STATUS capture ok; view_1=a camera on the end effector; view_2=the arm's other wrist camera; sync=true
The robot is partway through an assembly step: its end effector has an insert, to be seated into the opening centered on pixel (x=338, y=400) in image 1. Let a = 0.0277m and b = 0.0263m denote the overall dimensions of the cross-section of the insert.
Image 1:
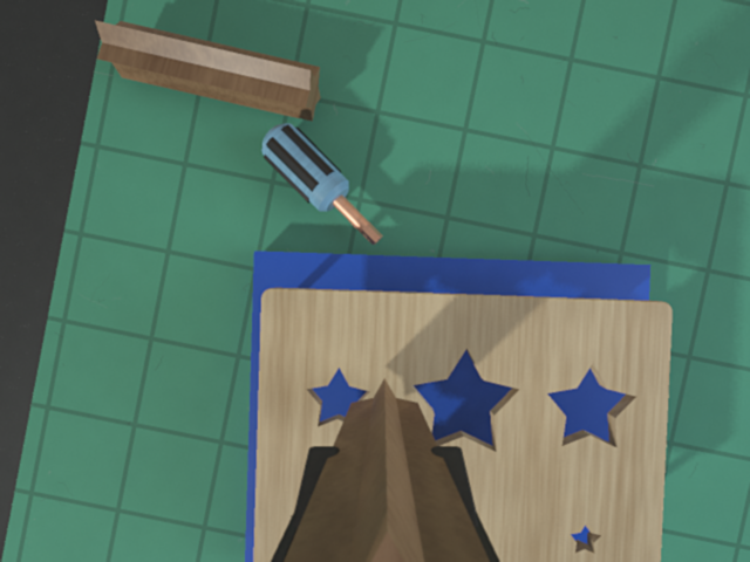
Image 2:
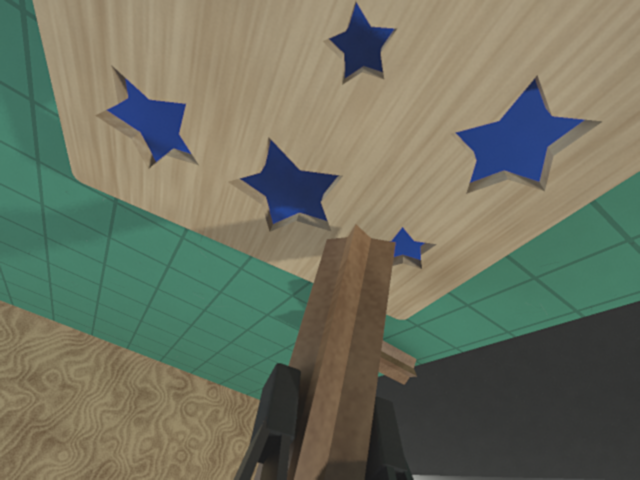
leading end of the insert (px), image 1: (384, 413)
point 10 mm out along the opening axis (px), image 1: (334, 409)
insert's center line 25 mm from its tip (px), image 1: (384, 432)
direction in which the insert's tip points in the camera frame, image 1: [0.00, 0.13, 0.99]
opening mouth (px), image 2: (402, 251)
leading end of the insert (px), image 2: (361, 247)
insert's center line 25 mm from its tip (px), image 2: (349, 303)
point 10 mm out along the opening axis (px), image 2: (402, 268)
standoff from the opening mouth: 10 mm
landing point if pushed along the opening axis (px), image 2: (363, 230)
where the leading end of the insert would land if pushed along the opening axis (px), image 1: (384, 404)

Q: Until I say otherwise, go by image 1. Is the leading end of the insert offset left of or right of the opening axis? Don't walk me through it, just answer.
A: right

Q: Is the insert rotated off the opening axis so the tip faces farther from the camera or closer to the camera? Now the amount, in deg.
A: 8.4° farther

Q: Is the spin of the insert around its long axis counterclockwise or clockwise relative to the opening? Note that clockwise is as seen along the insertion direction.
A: counterclockwise

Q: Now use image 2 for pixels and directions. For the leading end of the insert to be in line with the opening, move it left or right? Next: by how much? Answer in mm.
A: 17 mm right
